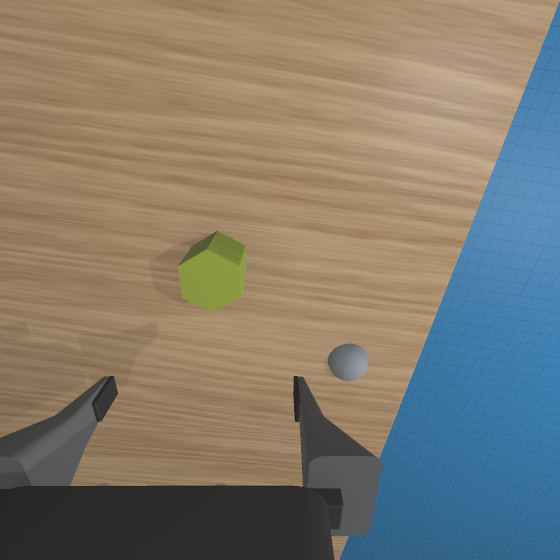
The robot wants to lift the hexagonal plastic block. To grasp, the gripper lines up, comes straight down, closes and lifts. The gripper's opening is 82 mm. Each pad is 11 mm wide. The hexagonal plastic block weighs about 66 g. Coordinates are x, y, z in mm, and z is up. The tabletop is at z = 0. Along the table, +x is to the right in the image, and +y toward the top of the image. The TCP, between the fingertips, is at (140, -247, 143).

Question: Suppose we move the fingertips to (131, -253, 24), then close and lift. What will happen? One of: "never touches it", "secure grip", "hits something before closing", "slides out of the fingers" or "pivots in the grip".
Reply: secure grip
